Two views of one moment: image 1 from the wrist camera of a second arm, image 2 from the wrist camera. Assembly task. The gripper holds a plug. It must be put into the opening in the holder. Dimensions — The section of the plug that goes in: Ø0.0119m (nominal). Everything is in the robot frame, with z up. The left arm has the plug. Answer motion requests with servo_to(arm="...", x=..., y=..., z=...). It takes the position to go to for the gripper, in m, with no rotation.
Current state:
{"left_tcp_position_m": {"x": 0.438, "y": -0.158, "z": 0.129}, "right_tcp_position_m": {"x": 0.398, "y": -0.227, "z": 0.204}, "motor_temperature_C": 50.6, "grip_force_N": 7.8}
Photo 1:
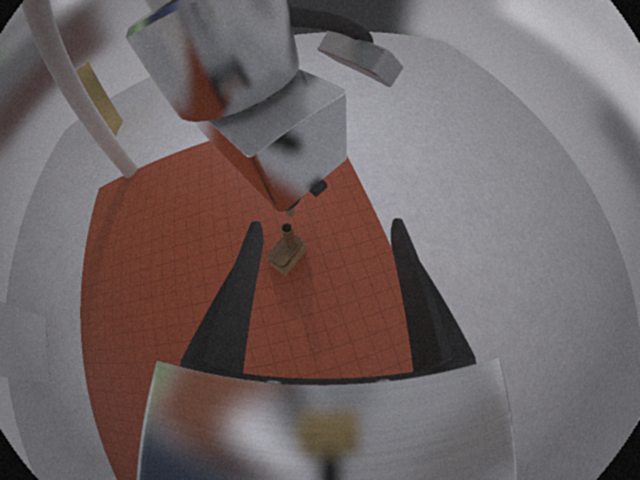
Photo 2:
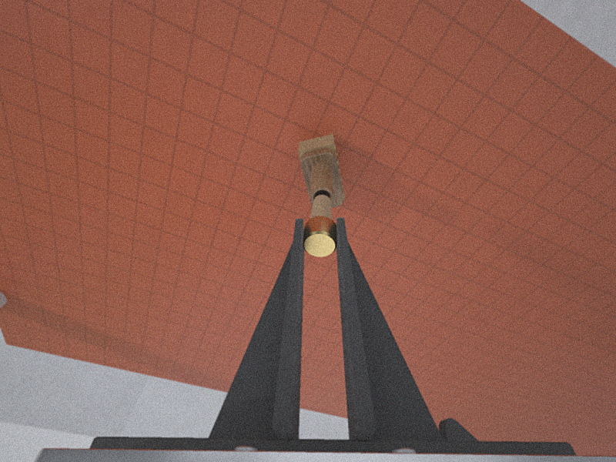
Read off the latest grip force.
7.8 N
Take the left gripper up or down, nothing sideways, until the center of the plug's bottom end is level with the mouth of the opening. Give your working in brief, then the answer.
Now at {"x": 0.438, "y": -0.158, "z": 0.129}
Move by {"x": 0.000, "y": 0.000, "z": -0.023}
x: 0.438 + 0.000 = 0.438
y: -0.158 + 0.000 = -0.158
z: 0.129 - 0.023 = 0.106
Final answer: servo_to(arm="left", x=0.438, y=-0.158, z=0.106)
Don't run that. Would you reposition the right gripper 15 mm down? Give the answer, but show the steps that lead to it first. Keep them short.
Now at {"x": 0.398, "y": -0.227, "z": 0.204}
Move by {"x": 0.000, "y": 0.000, "z": -0.015}
x: 0.398 + 0.000 = 0.398
y: -0.227 + 0.000 = -0.227
z: 0.204 - 0.015 = 0.189
Final answer: servo_to(arm="right", x=0.398, y=-0.227, z=0.189)
